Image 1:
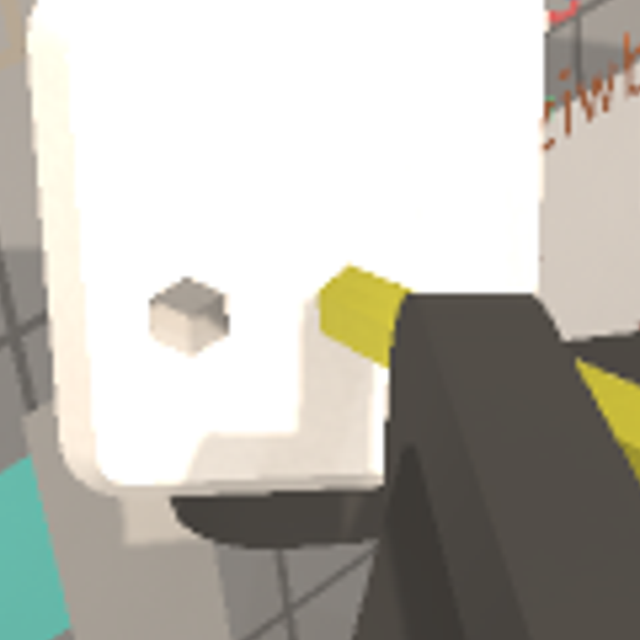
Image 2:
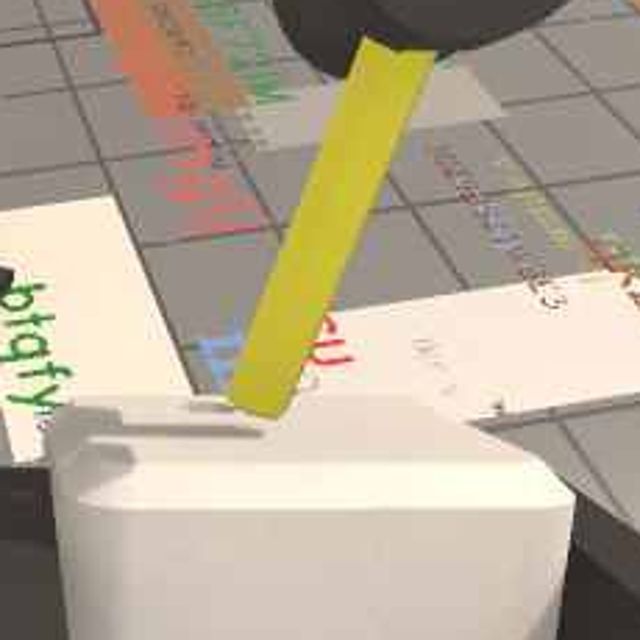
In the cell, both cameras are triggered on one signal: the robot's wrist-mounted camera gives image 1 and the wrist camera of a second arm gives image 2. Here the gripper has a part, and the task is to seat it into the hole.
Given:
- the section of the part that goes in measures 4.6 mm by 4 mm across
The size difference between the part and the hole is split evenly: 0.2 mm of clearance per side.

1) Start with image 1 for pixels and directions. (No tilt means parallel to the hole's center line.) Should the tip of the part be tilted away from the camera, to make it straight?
No

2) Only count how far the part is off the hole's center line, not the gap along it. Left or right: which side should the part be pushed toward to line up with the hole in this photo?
left

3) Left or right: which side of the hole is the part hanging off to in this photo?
right

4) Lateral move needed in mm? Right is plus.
-8.9 mm

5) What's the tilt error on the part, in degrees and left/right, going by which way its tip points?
16° left

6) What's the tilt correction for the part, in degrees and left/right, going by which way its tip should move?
16° right

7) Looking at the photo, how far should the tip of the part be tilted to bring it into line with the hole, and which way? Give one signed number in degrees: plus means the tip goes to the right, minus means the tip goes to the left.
16°
